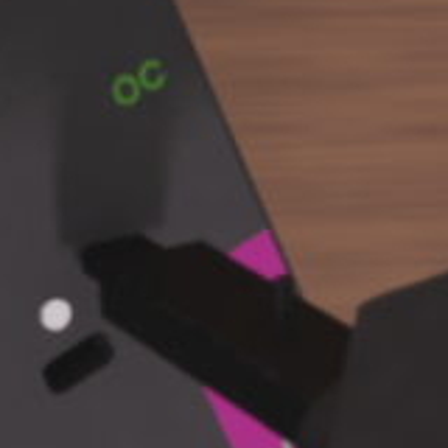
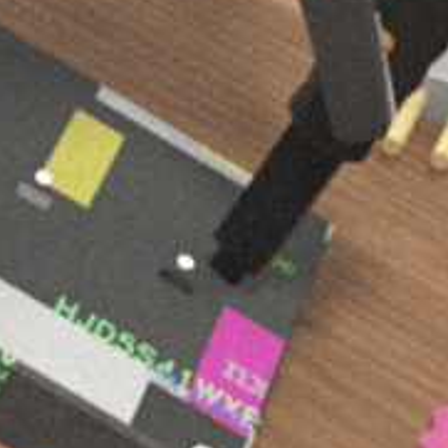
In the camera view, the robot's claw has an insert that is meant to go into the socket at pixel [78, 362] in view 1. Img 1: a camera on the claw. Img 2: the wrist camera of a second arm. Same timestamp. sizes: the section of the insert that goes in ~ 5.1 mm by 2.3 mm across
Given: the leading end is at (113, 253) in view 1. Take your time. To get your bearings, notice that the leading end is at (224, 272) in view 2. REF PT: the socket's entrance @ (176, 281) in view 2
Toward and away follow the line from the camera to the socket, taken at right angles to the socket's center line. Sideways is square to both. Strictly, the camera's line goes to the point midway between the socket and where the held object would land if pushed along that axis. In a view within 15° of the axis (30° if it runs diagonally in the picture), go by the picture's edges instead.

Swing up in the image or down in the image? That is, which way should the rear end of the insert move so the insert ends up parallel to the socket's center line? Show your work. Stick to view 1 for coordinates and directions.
Leading end at (113, 253)
20 mm back along its center line: (272, 353)
If it were straight, that would be at (264, 309)
The difference has a component of 36.9 px down in the image
At about 16.26 px/mm, that's 36.9 / 16.26 = 2.3 mm
Its rear end leans asin(2.3 / 20) = 7° that way, so its leading end points up in the image
Answer: up
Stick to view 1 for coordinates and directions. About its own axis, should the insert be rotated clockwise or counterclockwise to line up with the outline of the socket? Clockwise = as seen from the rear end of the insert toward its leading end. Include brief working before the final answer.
Across its leading end, its midline runs from (113, 238) to (114, 269)
Matched to the socket, that would run from (108, 240) to (119, 267)
So it's rolled about 20° clockwise
Answer: counterclockwise
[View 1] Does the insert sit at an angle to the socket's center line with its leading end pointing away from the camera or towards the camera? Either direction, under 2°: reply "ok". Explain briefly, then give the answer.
If it were straight, the insert would be seen about 29° from end-on
It's seen about 35° from end-on
Its rear end leans 35 - 29 = 6° away from the camera, so its leading end points towards the camera
Answer: towards
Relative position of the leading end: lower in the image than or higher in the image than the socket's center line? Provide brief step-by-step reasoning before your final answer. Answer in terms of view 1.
Leading end at (113, 253), socket at (78, 362)
Gap along the axis ≈ 0.8 mm
Pushed straight in, it lands at (108, 251)
Its miss has a component of 113.7 px up in the image
Scale that way ≈ 14.52 px/mm
Offset = 113.7 / 14.52 = 7.8 mm
Answer: higher
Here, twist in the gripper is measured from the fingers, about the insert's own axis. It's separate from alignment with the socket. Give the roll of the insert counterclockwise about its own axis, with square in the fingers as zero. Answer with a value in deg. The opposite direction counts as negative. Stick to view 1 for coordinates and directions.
-24
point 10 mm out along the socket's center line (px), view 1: (147, 395)
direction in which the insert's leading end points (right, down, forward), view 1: [-0.62, -0.34, 0.71]
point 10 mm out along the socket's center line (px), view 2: (211, 232)
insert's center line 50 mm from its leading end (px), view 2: (397, 29)
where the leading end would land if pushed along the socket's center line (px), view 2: (221, 276)
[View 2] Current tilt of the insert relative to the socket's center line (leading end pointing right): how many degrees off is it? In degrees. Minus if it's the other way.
1
